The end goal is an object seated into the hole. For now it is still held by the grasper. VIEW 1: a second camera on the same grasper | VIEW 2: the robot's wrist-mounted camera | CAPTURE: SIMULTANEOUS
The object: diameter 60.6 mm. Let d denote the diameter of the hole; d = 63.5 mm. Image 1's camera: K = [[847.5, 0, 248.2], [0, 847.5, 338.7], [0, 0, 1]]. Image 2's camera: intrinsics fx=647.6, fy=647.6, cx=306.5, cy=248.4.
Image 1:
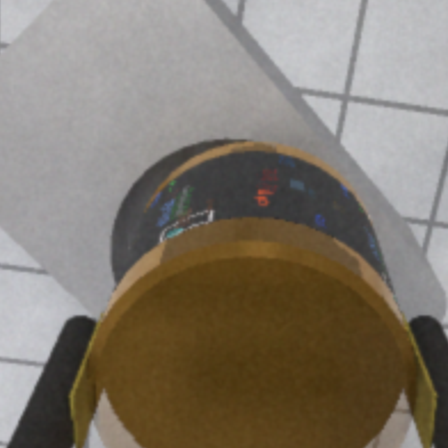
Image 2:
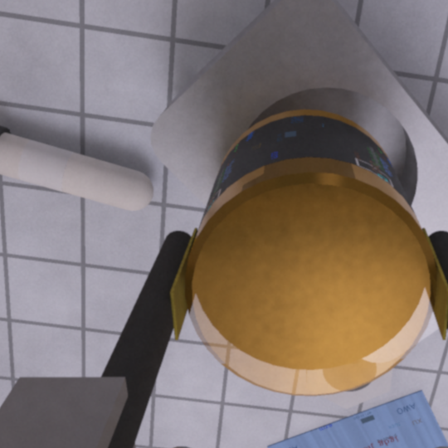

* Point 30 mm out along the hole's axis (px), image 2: (328,214)

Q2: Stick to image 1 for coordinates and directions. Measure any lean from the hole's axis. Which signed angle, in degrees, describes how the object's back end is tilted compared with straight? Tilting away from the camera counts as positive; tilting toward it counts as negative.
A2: +2°

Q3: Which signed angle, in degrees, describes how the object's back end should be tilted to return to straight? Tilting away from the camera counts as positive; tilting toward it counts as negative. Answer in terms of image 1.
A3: -2°
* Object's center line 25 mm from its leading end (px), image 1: (254,299)
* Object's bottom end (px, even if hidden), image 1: (255,258)
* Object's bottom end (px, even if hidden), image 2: (306,198)
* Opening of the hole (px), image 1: (230,258)

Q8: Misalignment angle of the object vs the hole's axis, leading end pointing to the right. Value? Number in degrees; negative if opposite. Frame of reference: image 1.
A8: 1
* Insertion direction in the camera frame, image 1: [0.00, -0.44, 0.90]
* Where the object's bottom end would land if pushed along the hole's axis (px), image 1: (255,246)
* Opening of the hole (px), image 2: (325,180)
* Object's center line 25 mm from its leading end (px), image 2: (307,226)
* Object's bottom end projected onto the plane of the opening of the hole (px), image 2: (306,189)

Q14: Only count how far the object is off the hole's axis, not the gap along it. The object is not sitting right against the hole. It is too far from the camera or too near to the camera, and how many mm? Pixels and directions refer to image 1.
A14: Too near to the camera, by 3.5 mm.

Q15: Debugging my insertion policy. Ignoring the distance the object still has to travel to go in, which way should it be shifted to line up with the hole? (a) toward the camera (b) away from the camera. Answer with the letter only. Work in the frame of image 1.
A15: b
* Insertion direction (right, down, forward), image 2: [0.00, -0.44, 0.90]
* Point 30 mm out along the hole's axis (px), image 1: (227,304)

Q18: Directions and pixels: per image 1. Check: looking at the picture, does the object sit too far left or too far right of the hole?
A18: Too far right
